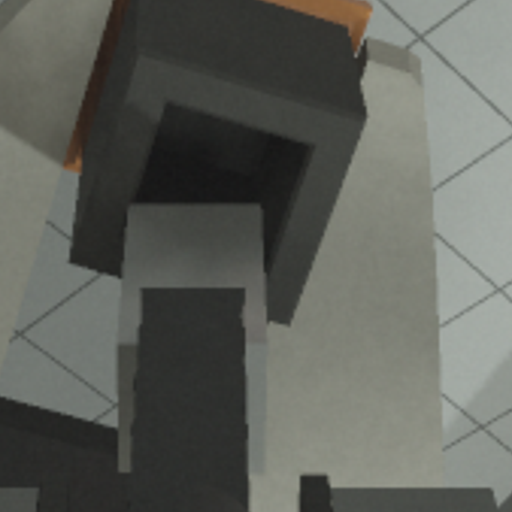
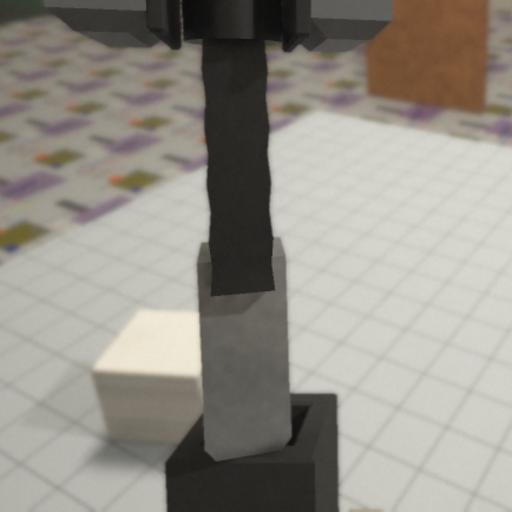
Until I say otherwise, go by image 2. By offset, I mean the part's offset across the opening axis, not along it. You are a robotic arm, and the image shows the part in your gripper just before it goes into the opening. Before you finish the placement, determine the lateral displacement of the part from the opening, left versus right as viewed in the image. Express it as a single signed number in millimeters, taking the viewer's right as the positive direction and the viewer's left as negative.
-1.3 mm
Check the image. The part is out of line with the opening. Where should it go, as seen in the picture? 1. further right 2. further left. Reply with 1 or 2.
1
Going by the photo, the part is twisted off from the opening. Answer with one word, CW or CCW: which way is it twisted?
CCW
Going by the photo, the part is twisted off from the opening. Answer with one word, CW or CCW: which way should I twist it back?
CW
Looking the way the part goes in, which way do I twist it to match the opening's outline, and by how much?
Clockwise, 17.3°
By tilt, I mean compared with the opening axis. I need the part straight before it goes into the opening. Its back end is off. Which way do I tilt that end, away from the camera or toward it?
Away from the camera.
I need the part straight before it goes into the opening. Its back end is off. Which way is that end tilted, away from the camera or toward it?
Toward the camera.
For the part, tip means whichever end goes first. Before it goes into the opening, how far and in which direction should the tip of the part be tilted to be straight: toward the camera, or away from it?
1.7° toward the camera
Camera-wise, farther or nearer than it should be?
Nearer
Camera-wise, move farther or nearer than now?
Farther
